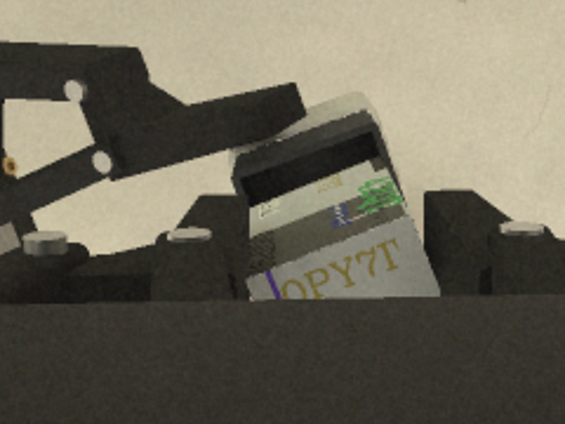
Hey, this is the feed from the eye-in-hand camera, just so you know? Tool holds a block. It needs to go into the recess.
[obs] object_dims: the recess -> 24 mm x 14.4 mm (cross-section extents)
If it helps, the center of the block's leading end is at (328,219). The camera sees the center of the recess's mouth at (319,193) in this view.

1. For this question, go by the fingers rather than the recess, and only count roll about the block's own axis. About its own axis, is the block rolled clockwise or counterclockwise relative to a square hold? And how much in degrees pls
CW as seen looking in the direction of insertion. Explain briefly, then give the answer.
Across its leading end, its midline runs from (263,245) to (394,192)
Square in the fingers, that would run from (257,220) to (399,217)
So it's rolled about 21° counterclockwise
Answer: 21° counterclockwise

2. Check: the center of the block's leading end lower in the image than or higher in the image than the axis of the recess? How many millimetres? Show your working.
Leading end at (328,219), recess at (319,193)
Gap along the axis ≈ 11.9 mm
Pushed straight in, it lands at (325,203)
Its miss has a component of 9.6 px down in the image
Scale that way ≈ 5.74 px/mm
Offset = 9.6 / 5.74 = 1.7 mm
Answer: 1.7 mm lower

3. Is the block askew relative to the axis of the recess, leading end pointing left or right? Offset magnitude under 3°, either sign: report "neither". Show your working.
Leading end at (328,219)
30 mm back along its center line: (343,282)
If it were straight, that would be at (339,270)
The difference has a component of 4.0 px right
At about 7.66 px/mm, that's 4.0 / 7.66 = 0.5 mm
Its rear end leans asin(0.5 / 30) = 1° that way, so its leading end points left
Answer: neither

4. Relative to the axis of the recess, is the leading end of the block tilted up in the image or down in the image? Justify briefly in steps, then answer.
Leading end at (328,219)
30 mm back along its center line: (343,282)
If it were straight, that would be at (339,270)
The difference has a component of 12.4 px down in the image
At about 7.43 px/mm, that's 12.4 / 7.43 = 1.7 mm
Its rear end leans asin(1.7 / 30) = 3° that way, so its leading end points up in the image
Answer: Up

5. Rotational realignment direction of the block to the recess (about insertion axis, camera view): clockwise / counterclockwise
clockwise

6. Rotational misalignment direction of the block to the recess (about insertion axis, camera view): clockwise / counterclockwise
counterclockwise

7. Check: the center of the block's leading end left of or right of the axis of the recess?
Right
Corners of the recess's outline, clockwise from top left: (239,178), (371,130), (399,208), (268,256)
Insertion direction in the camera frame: [-0.01, -0.14, 0.99]
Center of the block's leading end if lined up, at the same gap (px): (322,208)
